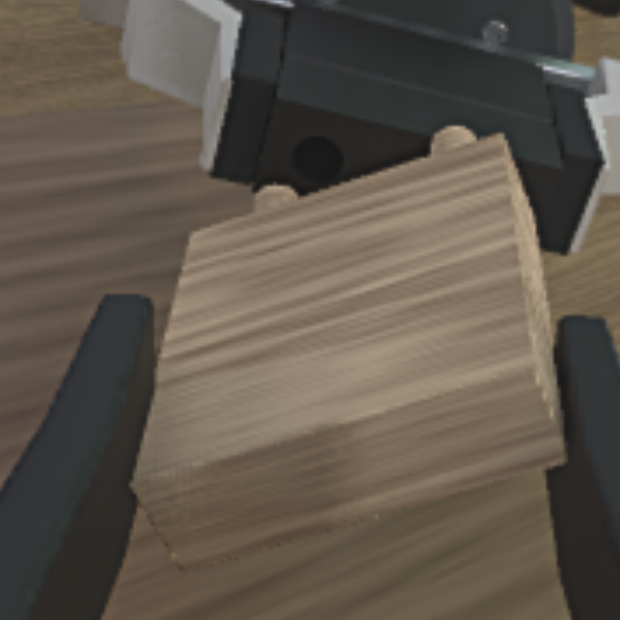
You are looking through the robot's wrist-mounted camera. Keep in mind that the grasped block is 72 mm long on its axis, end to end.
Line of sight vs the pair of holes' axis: 29 degrees

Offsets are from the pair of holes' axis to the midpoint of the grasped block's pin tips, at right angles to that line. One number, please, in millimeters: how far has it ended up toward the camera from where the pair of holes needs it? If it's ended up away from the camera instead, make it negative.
+3.9 mm

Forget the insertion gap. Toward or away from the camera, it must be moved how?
Away from the camera
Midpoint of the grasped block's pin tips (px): (365, 174)

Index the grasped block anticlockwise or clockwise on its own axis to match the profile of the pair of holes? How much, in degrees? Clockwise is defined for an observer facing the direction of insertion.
36 degrees clockwise

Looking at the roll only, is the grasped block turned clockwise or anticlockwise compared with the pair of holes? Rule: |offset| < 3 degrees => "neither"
Anticlockwise
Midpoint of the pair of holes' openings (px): (407, 181)

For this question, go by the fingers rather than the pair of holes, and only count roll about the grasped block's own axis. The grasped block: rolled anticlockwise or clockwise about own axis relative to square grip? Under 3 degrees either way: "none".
Anticlockwise
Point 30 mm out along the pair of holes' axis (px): (407, 279)
